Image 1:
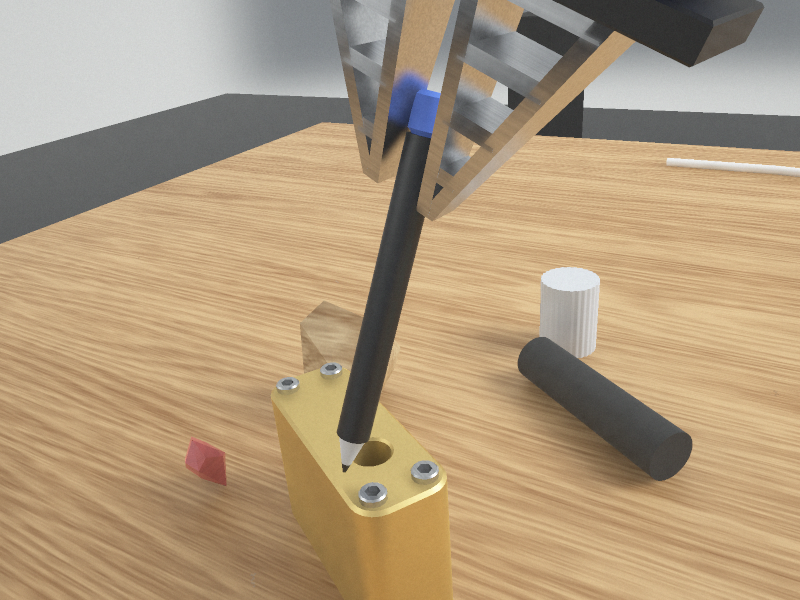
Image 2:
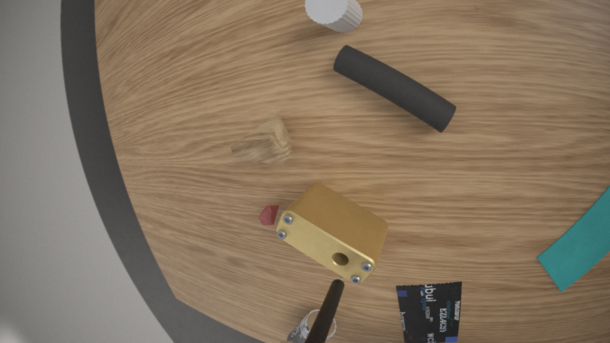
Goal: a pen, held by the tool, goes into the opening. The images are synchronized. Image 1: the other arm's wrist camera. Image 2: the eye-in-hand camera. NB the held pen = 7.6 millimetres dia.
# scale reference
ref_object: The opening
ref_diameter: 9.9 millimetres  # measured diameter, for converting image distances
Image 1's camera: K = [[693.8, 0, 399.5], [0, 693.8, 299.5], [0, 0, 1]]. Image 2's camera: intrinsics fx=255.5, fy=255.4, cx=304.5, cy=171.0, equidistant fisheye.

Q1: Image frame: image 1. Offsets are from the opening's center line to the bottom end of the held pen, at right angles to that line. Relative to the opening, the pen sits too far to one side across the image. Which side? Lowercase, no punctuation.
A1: left

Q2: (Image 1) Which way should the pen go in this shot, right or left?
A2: It should go right.

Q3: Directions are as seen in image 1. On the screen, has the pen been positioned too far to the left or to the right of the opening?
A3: It has been positioned too far to the left.

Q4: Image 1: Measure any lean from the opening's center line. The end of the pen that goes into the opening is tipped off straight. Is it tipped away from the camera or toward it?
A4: toward

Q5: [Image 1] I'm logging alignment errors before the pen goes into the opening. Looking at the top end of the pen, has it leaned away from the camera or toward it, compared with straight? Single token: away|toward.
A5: away

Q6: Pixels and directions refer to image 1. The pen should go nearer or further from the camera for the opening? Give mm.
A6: Further, 9 mm.

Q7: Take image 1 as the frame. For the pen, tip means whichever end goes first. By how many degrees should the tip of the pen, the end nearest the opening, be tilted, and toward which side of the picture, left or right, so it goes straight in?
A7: 18.4° to the right
